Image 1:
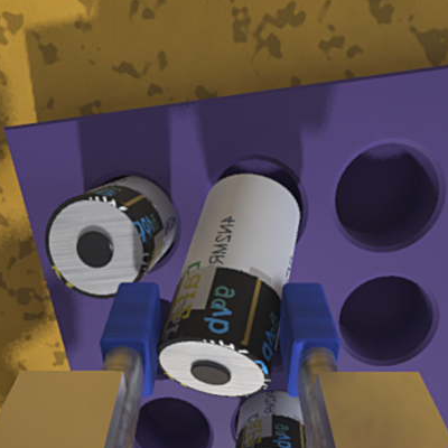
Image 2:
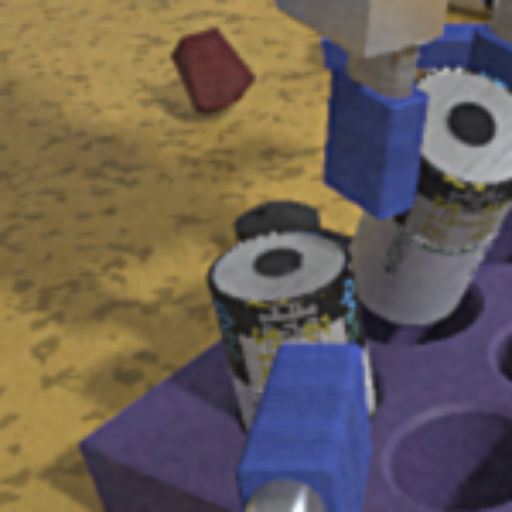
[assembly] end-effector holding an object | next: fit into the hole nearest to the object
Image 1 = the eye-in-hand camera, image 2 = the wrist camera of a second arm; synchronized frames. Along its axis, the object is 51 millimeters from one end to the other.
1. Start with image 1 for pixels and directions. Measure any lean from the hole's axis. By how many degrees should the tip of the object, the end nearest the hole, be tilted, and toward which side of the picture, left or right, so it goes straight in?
7° to the left
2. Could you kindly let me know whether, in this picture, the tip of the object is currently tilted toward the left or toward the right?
The tip is tilted toward the right.
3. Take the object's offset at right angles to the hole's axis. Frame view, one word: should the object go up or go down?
down
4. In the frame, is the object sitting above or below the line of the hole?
Above
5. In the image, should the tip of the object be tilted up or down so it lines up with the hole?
down
